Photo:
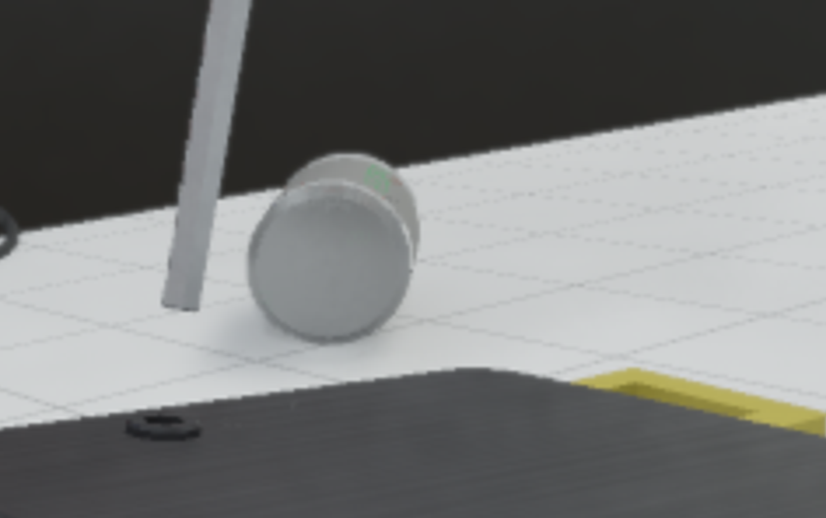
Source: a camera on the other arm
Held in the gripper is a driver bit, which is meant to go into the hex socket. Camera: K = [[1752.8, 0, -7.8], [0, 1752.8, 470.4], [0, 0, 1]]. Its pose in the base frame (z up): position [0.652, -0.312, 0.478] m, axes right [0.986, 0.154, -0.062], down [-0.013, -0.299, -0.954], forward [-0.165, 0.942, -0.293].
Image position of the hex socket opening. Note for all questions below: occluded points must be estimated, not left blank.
(163, 420)

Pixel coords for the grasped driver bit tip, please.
(179, 310)

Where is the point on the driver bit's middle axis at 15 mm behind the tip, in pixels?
(205, 154)

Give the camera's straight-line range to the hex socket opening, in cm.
17.5 cm

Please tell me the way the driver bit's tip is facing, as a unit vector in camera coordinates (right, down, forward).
[-0.15, 0.98, 0.10]

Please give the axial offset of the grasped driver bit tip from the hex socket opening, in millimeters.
11.5 mm

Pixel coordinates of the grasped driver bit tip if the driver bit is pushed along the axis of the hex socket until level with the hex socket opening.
(174, 426)

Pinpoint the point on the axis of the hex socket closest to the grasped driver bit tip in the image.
(167, 305)

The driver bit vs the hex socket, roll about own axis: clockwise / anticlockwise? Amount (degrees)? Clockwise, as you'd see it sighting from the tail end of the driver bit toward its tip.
Can't tell exactly from this view: probably between 26° clockwise and 13° anticlockwise. I'd look again from closer, or from another side.

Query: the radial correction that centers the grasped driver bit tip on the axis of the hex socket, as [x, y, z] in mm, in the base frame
[-1.3, 2.8, -0.1]

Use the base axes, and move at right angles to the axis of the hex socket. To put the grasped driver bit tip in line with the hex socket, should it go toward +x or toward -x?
-x

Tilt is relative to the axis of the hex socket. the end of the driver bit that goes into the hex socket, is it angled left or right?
left

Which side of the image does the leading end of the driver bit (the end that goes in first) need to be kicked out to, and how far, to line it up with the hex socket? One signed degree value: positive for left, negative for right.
-7°

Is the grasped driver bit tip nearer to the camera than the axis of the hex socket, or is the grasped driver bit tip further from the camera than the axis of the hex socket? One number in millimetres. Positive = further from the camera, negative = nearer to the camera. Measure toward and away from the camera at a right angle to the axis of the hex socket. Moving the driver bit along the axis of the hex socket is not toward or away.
-2.8

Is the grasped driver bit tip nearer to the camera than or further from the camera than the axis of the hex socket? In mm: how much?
nearer, 2.8 mm

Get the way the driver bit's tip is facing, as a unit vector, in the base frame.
[-0.18, -0.23, -0.96]

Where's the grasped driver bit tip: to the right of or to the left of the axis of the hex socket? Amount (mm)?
right, 1.2 mm

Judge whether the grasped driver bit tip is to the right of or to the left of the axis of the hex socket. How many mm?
right, 1.2 mm

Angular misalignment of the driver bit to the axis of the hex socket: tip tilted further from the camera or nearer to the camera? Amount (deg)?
nearer, 9°
